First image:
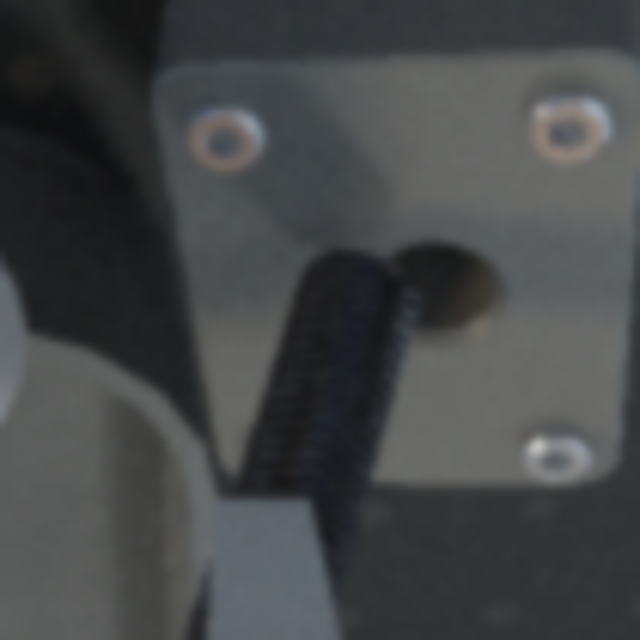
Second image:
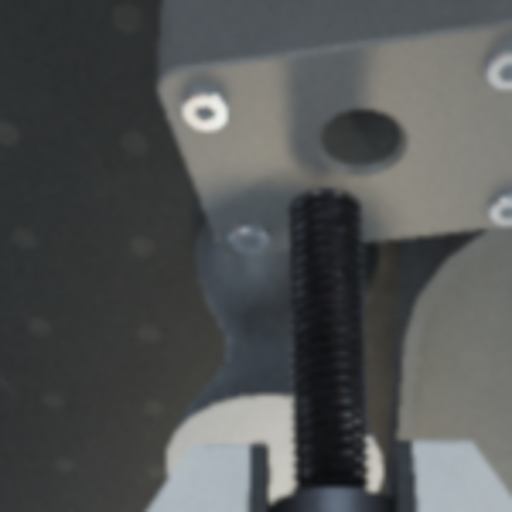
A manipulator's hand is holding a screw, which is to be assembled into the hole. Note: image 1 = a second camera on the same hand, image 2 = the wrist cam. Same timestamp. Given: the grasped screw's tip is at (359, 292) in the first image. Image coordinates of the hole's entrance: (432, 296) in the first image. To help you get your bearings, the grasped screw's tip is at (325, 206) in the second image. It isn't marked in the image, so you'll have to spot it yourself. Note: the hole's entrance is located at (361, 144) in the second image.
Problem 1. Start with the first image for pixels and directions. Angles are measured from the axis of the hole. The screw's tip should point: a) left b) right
a
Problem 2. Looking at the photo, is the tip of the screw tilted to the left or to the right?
To the right.
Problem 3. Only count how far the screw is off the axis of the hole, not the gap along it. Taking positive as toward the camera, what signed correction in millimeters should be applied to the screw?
-5.0 mm
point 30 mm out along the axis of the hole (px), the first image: (412, 596)
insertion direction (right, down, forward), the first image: [0.11, -0.87, 0.48]
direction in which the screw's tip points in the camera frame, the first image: [0.25, -0.85, 0.47]
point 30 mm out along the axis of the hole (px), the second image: (368, 342)
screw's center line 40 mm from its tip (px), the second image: (331, 495)
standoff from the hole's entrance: 4.9 mm
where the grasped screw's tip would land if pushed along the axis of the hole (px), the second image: (324, 177)
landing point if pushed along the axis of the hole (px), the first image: (363, 247)
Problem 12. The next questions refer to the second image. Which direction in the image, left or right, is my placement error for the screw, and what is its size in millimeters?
Left, 4.9 mm
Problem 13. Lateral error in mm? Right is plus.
-4.9 mm
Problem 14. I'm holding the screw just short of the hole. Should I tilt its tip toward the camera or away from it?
Away from the camera.
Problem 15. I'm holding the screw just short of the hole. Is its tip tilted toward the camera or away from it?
Toward the camera.
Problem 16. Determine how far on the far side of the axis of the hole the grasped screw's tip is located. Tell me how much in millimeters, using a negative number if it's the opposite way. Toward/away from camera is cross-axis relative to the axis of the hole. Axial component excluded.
5.9
